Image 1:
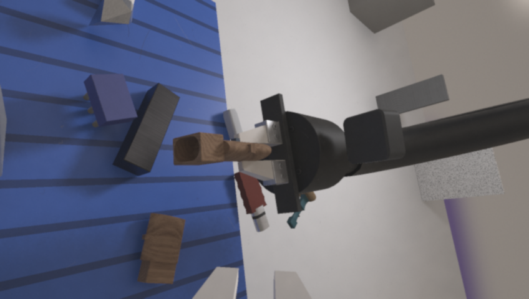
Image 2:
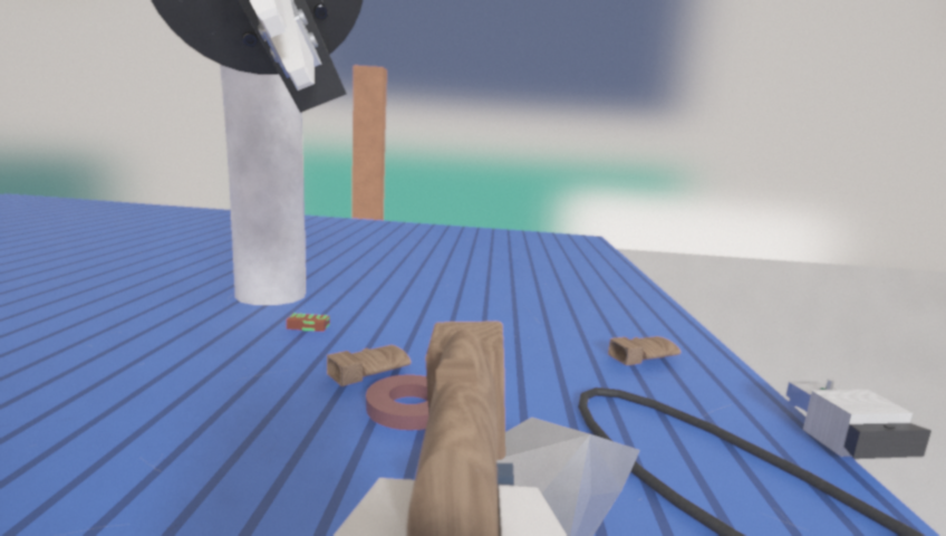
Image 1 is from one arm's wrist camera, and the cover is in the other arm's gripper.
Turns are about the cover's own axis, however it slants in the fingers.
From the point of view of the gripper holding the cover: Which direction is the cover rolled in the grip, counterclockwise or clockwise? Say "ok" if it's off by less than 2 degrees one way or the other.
Counterclockwise

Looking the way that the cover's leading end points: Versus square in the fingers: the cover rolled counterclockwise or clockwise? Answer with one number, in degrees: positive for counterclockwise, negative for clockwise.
5.2

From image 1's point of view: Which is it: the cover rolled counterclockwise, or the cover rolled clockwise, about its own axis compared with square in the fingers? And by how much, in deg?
Clockwise, 5.2 degrees
